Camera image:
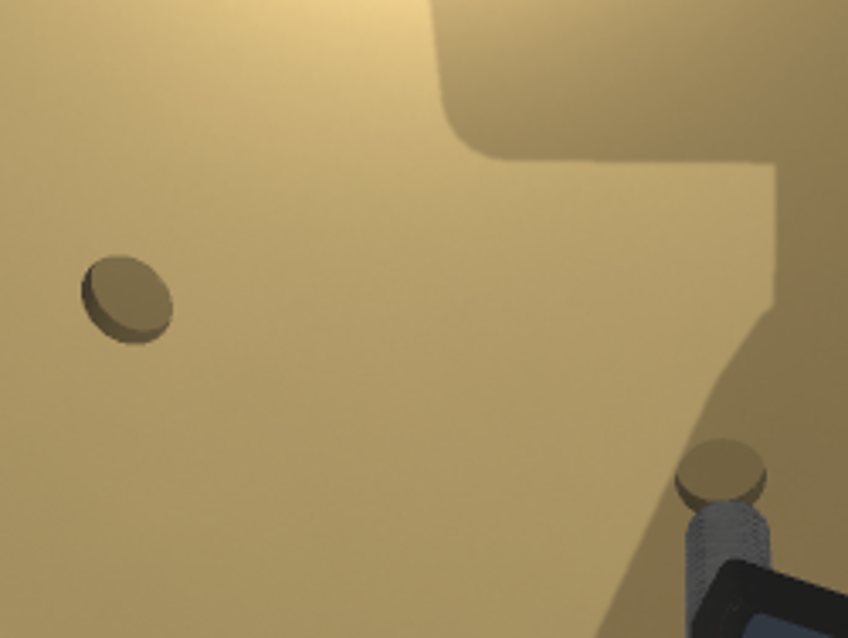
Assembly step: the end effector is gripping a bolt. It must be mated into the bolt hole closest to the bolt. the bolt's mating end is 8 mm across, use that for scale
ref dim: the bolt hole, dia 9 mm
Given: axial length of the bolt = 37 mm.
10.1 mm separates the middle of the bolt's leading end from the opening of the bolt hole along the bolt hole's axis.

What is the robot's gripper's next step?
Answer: It's lined up and straight, so guide it straight in.

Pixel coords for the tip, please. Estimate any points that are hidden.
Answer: (726, 534)

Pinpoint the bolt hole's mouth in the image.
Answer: (720, 479)

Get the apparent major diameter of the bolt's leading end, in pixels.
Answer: 82 px

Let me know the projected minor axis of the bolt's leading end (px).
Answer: 68 px

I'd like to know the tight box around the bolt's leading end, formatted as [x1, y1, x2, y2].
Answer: [686, 498, 768, 567]

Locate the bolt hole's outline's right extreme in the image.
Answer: (766, 475)

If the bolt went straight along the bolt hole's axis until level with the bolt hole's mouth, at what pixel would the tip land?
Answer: (724, 480)
